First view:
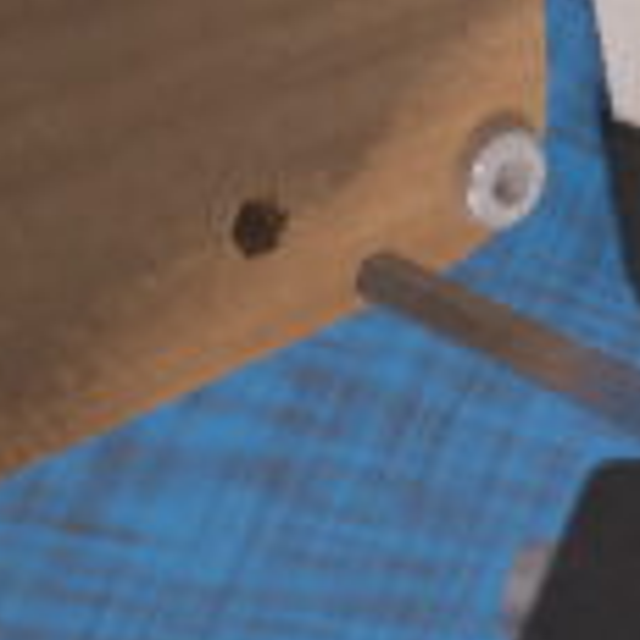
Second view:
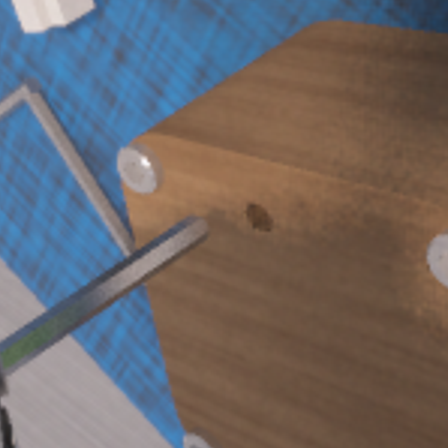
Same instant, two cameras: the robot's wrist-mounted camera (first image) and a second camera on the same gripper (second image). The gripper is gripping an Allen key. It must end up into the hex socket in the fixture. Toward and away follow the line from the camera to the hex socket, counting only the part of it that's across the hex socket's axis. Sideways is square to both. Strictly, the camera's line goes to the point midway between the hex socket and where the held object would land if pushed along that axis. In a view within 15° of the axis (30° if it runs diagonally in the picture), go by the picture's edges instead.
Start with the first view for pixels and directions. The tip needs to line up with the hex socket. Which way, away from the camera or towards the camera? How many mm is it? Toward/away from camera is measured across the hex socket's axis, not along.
Towards, 3 mm

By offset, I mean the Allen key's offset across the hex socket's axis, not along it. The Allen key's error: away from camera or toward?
Away from the camera.

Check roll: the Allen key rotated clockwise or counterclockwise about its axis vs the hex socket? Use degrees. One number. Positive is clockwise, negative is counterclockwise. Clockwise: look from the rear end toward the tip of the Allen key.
-3.6

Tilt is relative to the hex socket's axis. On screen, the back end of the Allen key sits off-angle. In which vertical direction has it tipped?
Down
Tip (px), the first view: (374, 274)
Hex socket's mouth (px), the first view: (261, 226)
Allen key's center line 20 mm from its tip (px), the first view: (623, 394)
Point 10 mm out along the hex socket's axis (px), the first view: (376, 276)
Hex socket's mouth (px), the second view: (258, 217)
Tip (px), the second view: (200, 225)
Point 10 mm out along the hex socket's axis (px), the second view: (200, 260)
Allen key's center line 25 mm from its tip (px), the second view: (42, 333)
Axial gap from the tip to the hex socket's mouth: 7 mm
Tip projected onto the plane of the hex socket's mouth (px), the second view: (238, 198)
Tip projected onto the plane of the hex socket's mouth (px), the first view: (299, 242)
